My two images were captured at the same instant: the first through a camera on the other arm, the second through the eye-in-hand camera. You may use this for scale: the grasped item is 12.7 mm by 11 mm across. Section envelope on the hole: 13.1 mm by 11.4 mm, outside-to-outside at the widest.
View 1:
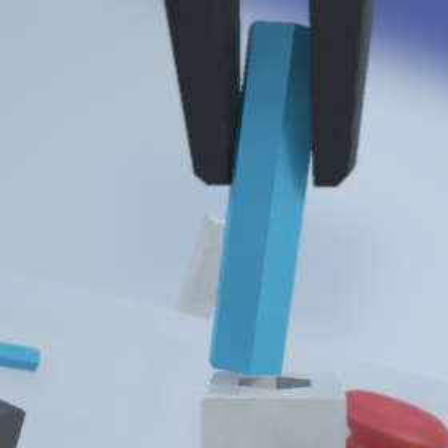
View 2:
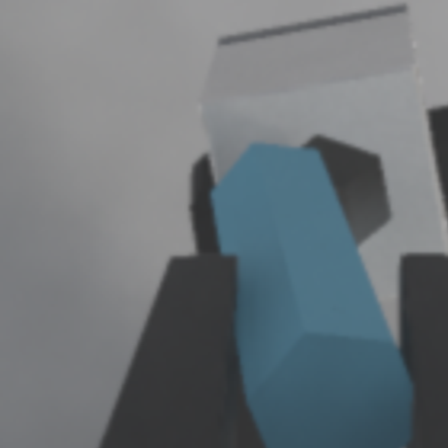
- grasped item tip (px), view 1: (244, 367)
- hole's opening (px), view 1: (275, 382)
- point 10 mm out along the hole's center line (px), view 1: (275, 319)
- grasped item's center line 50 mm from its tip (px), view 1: (286, 41)
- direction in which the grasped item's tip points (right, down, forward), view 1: [-0.13, 0.98, 0.18]
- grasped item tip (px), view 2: (276, 200)
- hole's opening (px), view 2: (329, 197)
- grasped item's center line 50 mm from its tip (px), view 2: (334, 402)
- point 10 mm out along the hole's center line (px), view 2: (328, 229)
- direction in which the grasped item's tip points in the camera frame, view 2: [-0.12, -0.21, 0.97]
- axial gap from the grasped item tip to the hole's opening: 2 mm
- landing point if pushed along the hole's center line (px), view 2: (277, 193)
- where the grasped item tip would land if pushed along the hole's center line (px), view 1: (244, 380)

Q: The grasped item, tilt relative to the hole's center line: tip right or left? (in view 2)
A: left

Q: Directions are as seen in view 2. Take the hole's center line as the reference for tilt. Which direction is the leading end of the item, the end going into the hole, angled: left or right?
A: left

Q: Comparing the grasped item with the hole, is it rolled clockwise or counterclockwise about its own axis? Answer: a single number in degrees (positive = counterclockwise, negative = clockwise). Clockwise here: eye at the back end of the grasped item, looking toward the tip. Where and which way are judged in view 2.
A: +10

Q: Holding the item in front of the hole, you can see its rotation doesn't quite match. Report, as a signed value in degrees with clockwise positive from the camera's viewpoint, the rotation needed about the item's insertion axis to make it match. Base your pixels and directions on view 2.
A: +10 degrees

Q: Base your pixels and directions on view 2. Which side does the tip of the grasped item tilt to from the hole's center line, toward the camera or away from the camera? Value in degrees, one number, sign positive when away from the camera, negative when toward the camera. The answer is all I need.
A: +1
